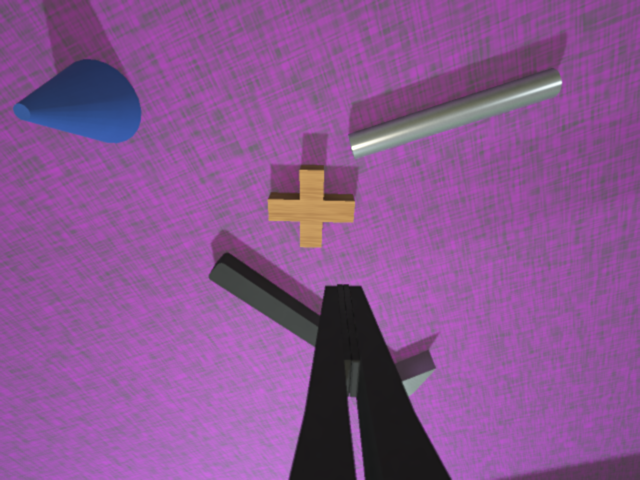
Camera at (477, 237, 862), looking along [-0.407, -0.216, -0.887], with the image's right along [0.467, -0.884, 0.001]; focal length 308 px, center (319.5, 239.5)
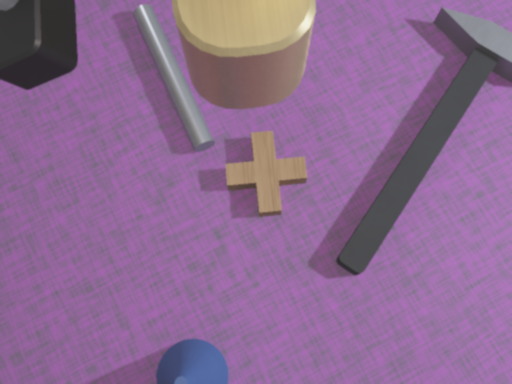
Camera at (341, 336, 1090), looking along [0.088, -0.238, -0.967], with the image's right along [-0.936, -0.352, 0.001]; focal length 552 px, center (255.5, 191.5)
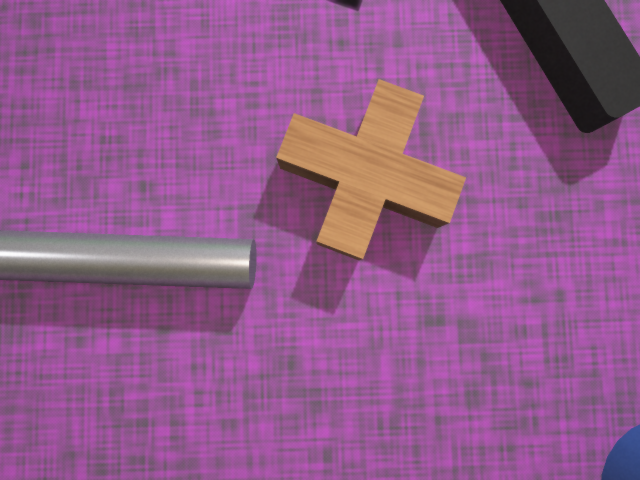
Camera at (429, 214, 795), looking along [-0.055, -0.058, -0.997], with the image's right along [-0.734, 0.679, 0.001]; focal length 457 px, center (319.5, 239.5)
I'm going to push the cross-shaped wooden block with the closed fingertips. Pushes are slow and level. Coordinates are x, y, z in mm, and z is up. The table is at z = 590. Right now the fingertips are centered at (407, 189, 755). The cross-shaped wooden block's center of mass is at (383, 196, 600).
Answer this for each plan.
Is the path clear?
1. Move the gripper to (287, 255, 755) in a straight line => Yes
